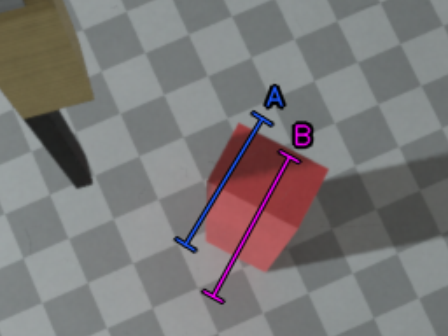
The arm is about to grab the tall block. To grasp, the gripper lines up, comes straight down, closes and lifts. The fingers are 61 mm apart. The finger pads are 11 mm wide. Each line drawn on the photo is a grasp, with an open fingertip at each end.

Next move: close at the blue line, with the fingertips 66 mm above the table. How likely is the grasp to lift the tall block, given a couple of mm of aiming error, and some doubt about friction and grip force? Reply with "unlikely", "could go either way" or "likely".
likely
